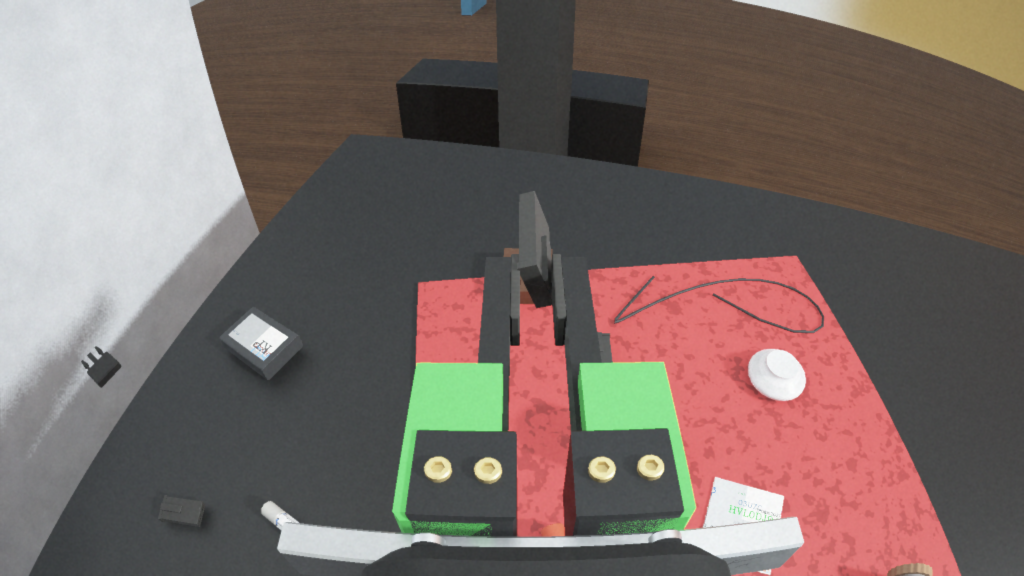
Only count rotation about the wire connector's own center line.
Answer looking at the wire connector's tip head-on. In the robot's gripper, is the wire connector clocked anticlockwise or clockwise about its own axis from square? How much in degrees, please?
clockwise, 18°

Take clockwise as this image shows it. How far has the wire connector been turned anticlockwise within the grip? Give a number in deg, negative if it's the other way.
+18

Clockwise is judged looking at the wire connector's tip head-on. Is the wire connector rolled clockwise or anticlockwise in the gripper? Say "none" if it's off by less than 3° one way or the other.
clockwise

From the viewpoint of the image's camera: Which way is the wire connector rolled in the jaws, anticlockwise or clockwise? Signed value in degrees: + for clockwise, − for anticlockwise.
-18

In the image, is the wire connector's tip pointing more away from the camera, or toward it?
away
